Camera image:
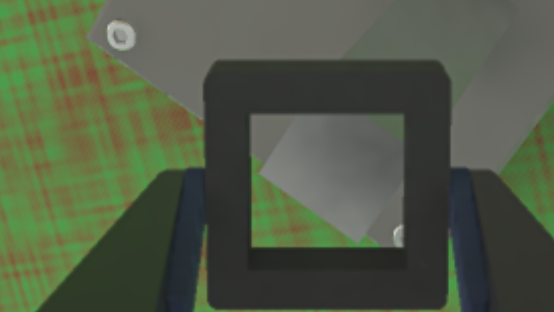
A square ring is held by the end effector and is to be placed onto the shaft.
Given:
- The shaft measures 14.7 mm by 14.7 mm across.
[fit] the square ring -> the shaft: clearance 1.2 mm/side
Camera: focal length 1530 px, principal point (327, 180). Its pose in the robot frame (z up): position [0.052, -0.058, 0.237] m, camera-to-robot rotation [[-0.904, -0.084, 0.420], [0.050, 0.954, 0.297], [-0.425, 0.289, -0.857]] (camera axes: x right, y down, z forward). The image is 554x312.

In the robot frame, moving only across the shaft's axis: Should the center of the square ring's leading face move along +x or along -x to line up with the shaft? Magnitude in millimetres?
+x, 1.9 mm
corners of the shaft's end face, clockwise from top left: (318, 82), (421, 154), (358, 243), (258, 173)
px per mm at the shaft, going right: 8.1
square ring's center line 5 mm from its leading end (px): (327, 183)
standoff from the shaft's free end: 9.7 mm
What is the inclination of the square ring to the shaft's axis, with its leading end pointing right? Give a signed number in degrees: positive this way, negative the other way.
-17
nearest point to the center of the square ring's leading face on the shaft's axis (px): (313, 196)
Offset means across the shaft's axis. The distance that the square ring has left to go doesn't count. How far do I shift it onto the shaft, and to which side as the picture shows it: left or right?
1.7 mm to the left
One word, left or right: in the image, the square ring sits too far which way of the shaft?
right
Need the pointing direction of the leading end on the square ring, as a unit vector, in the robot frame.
[0.43, 0.08, -0.90]
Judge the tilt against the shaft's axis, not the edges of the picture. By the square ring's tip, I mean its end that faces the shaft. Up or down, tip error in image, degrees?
Down 11°
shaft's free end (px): (338, 164)
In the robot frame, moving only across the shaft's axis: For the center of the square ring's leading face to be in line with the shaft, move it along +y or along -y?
+y
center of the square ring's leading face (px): (327, 173)
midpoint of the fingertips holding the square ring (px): (327, 183)
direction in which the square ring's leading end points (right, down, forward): [0.00, -0.22, 0.98]
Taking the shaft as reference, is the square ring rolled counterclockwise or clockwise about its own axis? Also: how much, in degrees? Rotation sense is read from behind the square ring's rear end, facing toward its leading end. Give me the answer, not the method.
counterclockwise, 33°
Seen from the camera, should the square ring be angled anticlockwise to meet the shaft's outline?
No
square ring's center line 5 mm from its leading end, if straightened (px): (313, 191)
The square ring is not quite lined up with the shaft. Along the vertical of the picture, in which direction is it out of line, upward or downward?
Upward
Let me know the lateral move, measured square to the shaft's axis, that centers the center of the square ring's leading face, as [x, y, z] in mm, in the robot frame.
[1.9, 2.9, 0.0]
